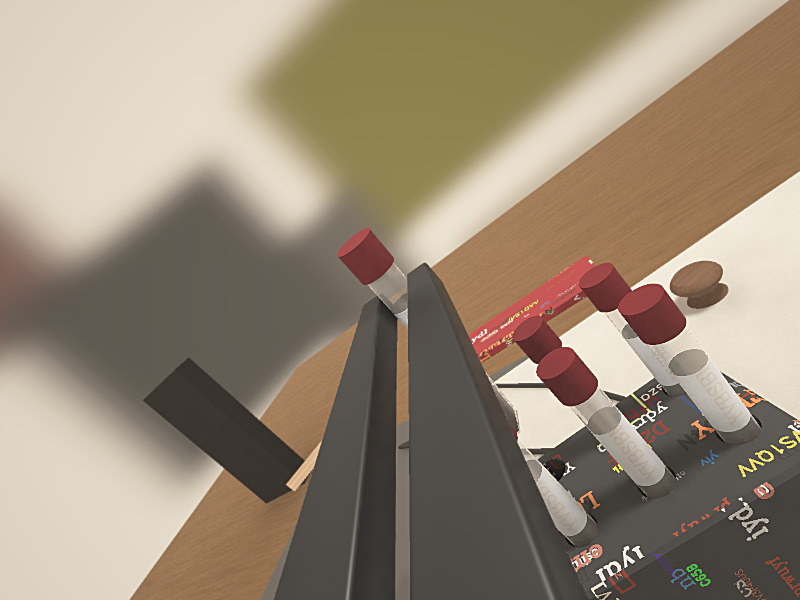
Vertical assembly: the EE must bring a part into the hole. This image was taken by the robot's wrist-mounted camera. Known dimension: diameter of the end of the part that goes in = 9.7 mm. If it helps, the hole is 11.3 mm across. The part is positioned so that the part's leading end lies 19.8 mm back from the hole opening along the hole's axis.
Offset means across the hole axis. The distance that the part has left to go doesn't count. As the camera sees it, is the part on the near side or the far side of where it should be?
the far side

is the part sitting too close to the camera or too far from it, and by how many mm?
too far from the camera, 2 mm

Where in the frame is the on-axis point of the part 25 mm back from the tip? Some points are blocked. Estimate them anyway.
(480, 389)

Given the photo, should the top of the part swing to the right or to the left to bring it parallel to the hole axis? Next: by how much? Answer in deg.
1 deg left

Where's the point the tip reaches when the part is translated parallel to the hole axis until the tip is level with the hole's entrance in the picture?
(549, 466)

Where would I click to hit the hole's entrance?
(551, 471)

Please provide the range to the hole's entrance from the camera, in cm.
17.6 cm

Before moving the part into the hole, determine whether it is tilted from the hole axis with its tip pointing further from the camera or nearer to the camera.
Further

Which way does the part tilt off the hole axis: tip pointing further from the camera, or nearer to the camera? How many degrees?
11 deg further

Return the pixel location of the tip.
(517, 431)

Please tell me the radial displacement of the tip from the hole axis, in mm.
3
